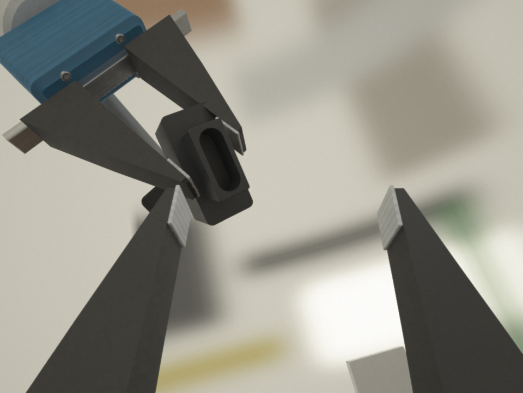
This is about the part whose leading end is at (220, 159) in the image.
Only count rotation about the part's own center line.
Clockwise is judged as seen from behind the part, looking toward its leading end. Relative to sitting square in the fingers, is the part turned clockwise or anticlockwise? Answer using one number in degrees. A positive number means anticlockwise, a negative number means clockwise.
18

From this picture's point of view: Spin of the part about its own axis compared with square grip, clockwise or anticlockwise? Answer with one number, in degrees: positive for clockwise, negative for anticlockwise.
18
